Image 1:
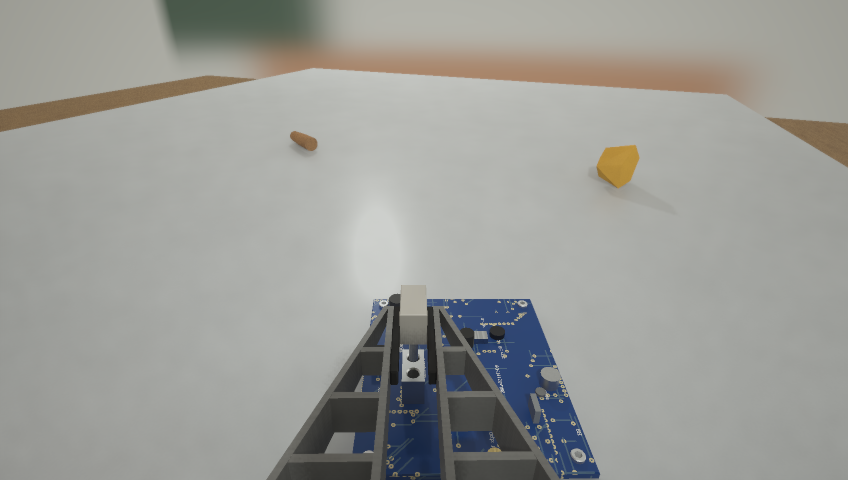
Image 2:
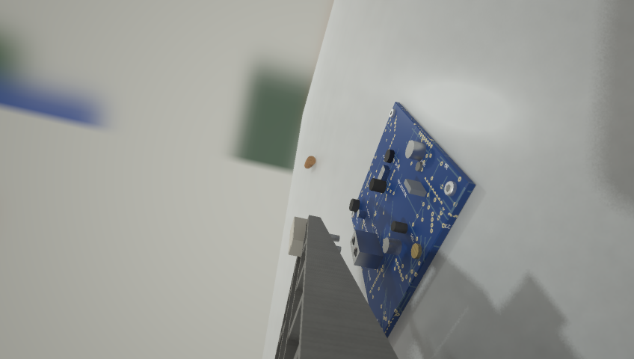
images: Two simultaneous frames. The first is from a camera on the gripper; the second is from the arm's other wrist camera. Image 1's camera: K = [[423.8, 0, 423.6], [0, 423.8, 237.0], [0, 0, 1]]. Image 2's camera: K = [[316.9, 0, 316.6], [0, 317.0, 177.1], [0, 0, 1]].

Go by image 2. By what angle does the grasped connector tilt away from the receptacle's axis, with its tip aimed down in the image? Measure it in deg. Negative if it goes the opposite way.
0

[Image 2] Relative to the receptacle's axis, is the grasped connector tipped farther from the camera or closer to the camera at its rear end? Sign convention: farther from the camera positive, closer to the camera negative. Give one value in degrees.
0
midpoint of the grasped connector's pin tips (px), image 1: (413, 350)
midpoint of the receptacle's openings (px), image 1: (413, 364)
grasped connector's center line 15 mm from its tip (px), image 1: (413, 318)
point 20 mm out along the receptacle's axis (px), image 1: (413, 323)
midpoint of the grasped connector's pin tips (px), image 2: (339, 244)
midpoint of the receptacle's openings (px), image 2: (354, 246)
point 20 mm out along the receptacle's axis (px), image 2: (314, 238)
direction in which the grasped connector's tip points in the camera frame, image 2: [0.97, 0.22, 0.14]
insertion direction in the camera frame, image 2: [0.97, 0.22, 0.14]
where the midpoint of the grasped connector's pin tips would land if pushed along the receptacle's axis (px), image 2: (354, 247)
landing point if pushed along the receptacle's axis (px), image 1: (413, 365)
